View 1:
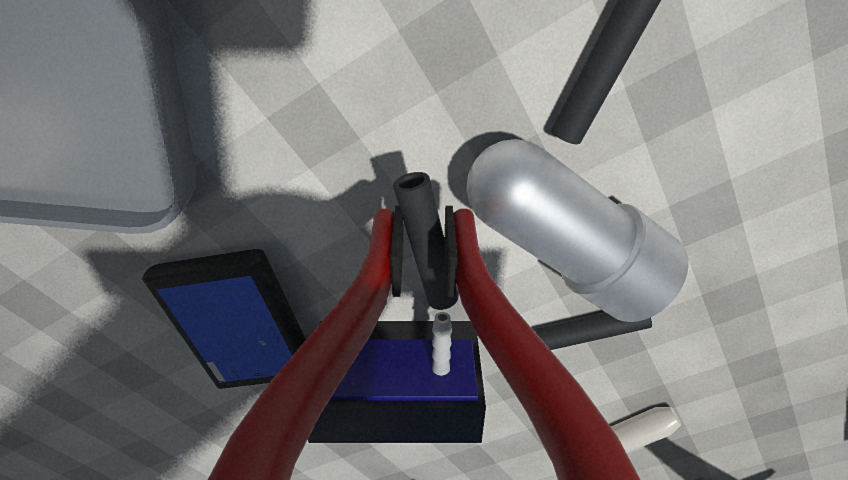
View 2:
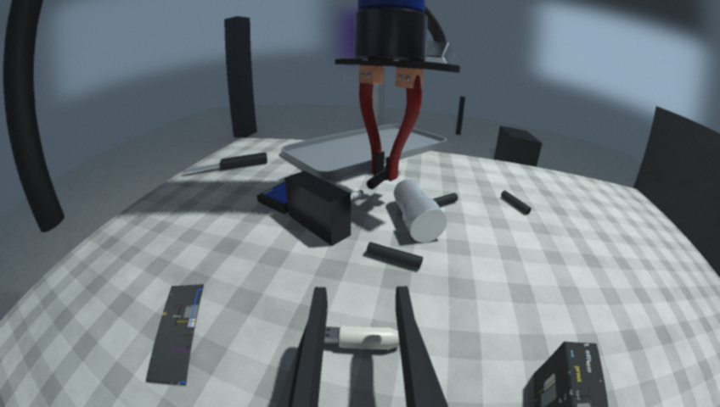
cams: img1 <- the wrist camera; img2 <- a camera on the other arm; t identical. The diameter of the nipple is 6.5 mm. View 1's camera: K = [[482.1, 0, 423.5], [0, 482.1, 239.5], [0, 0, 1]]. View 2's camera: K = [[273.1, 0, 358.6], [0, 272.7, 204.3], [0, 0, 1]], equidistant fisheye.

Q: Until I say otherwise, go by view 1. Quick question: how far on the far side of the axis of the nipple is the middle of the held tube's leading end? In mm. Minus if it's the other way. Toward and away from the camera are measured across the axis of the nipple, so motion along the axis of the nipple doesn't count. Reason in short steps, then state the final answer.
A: View 1: leading end at (443,299), nipple at (442,317)
View 2: leading end at (370,184), nipple at (361,192)
Let g be the gap along the axis, d the offset away from view 1's camera, and s the offset to the right in view 1
s ≈ 0.0 mm
In view 1 it looks 5.4 mm out along the axis: 0.71 g + 0.71 d = 5.4
In view 2 it looks 10.0 mm out along the axis: 0.77 g - 0.36 d + 0.53 s = 10.0
Solving: g = 11.3 mm, d = -3.7 mm
=> -3.7
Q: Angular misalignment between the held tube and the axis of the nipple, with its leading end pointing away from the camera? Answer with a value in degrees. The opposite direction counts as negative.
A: 1
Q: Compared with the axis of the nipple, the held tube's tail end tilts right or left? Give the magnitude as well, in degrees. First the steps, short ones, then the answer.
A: Leading end at (443,299)
30 mm back along its center line: (421,218)
If it were straight, that would be at (445,216)
The difference has a component of 24.5 px left
At about 3.75 px/mm, that's 24.5 / 3.75 = 6.5 mm
Its tail end leans asin(6.5 / 30) = 13° that way, so its leading end points right
=> Left, 13 degrees
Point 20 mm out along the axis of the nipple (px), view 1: (444,269)
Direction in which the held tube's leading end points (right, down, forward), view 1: [0.22, 0.79, 0.58]
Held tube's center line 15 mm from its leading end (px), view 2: (378,178)
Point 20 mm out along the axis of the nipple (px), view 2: (376,185)
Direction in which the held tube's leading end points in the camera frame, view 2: [-0.53, 0.42, -0.74]
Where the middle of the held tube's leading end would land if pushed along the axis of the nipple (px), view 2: (361,188)
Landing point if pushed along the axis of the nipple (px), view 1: (442,325)
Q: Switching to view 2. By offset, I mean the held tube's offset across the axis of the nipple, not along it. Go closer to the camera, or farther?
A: Farther.
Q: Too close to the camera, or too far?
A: Too close.
